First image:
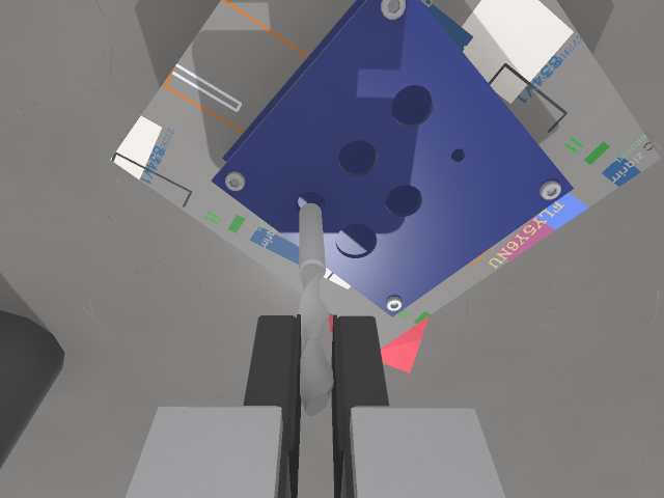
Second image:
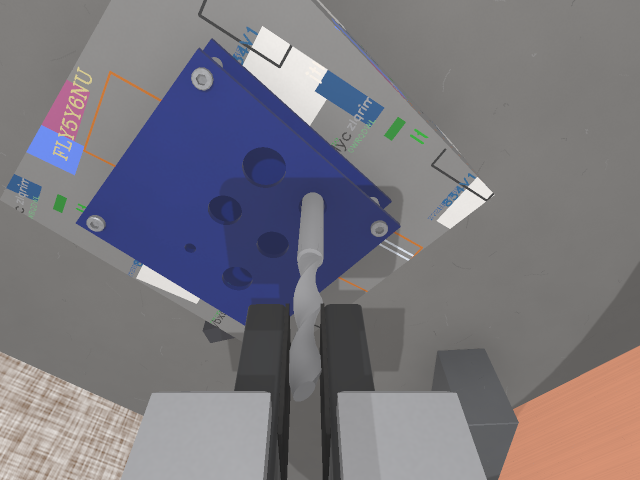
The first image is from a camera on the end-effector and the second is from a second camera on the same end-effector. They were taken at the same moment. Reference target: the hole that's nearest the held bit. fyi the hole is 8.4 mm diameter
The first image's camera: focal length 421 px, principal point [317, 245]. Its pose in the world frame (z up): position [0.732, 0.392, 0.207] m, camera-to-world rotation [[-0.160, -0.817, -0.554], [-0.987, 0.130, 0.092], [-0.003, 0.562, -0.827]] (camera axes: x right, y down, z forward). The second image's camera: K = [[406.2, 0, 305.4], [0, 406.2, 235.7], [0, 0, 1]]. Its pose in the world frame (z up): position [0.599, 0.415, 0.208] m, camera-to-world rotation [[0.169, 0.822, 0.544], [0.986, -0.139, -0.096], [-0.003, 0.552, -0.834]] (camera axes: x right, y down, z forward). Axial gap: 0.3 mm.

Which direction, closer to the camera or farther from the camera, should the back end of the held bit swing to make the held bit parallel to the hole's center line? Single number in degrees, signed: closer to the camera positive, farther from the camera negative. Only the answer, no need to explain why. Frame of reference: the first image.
-1
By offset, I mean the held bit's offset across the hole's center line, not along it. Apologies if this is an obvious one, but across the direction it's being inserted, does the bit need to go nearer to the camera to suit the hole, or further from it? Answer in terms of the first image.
nearer
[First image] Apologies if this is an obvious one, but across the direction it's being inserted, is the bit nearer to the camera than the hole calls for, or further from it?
further
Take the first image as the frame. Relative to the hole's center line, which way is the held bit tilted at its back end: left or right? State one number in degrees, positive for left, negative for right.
-2
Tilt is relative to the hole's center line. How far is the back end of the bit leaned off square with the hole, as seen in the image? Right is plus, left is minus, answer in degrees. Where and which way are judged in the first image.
2°
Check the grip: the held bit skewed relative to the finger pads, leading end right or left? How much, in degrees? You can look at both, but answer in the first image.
left, 2°
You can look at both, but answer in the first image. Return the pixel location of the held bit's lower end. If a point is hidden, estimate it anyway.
[310, 211]
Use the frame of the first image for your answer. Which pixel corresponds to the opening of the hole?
[310, 204]
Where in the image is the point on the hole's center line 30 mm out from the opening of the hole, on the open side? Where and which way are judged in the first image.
[308, 258]
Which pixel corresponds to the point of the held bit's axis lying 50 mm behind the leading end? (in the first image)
[314, 316]
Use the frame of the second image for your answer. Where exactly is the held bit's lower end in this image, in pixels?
[312, 200]
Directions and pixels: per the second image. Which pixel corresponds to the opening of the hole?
[312, 207]
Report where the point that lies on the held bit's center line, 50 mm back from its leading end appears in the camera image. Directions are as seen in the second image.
[308, 304]
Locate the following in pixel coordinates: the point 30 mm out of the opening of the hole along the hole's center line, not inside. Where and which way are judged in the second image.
[313, 259]
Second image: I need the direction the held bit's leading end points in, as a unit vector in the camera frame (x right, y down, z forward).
[0.04, -0.57, 0.82]
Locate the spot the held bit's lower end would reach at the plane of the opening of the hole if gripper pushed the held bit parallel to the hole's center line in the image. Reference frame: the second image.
[312, 200]
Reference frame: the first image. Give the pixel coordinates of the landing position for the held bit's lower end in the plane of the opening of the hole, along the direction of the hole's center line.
[310, 211]
